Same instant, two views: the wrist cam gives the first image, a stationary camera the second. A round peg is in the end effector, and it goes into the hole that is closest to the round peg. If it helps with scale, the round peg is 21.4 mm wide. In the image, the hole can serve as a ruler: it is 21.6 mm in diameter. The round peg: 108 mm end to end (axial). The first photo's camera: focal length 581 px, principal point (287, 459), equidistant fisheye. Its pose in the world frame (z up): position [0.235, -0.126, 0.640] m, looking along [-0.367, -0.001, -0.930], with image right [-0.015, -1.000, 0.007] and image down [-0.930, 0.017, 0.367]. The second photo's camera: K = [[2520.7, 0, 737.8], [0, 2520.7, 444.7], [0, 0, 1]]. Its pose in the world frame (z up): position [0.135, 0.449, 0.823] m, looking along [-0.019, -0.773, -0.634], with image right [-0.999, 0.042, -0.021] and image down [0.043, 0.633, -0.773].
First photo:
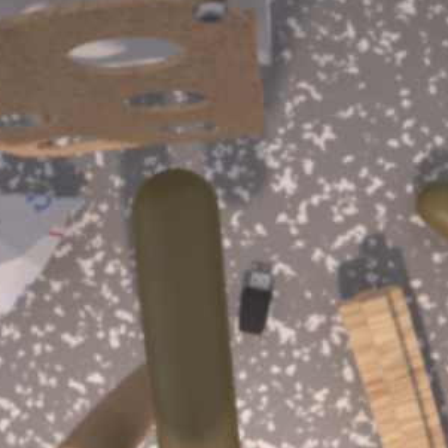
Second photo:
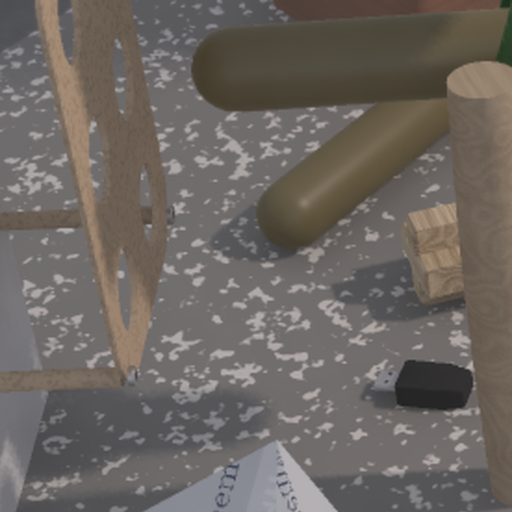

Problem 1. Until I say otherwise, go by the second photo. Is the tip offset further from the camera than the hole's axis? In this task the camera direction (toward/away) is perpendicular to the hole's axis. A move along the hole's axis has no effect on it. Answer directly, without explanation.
Yes
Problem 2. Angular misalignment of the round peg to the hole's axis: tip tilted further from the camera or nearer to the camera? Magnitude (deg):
Nearer, 2°
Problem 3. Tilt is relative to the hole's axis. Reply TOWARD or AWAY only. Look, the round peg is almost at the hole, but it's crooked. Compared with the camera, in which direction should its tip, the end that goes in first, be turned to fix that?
AWAY
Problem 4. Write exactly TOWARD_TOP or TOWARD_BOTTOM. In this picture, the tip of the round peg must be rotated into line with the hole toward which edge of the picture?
TOWARD_TOP
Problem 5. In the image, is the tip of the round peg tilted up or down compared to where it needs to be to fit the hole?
down
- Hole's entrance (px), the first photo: (166, 102)
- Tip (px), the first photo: (171, 169)
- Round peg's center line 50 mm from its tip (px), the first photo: (190, 371)
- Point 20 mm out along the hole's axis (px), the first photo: (167, 182)
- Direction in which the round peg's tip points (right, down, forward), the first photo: [-0.07, -0.93, -0.36]
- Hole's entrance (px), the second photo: (123, 76)
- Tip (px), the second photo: (192, 72)
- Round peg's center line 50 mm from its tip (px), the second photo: (394, 58)
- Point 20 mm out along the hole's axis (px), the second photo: (204, 73)
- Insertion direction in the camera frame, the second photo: [-1.00, 0.04, -0.02]
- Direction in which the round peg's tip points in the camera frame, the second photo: [-1.00, 0.08, -0.06]
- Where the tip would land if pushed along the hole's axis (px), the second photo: (124, 75)
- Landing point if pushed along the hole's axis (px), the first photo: (170, 102)
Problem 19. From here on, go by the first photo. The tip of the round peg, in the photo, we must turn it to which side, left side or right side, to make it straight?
right
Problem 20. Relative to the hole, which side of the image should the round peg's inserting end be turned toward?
Right
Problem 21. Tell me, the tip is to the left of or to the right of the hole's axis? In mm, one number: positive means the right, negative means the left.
1
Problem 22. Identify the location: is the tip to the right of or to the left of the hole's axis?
Right
